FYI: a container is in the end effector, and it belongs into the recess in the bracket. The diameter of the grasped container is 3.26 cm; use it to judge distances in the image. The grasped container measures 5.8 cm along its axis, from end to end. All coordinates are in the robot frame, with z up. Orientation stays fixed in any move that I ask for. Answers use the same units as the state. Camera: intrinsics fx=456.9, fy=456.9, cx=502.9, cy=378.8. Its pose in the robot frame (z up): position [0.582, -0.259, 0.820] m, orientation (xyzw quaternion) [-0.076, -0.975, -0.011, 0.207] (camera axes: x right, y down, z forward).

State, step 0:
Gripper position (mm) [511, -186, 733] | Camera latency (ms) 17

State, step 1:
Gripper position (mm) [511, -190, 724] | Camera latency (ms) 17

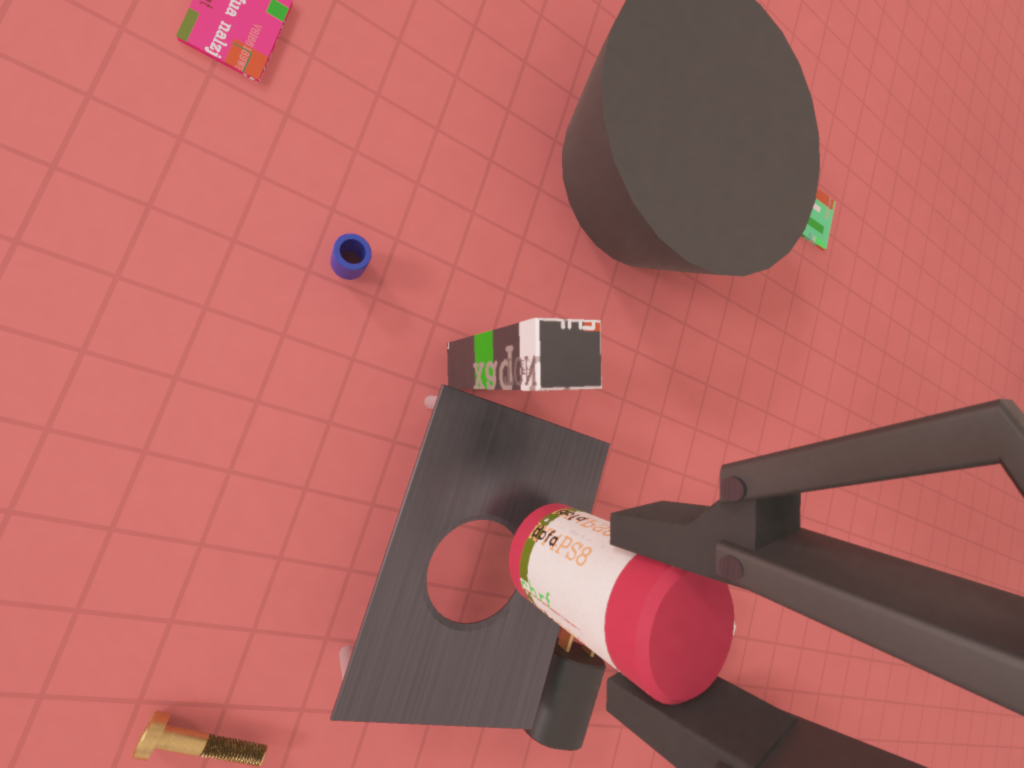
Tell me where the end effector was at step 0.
[511, -186, 733]

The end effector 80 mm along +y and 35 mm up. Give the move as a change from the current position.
[0, 80, 35]

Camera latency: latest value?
17 ms
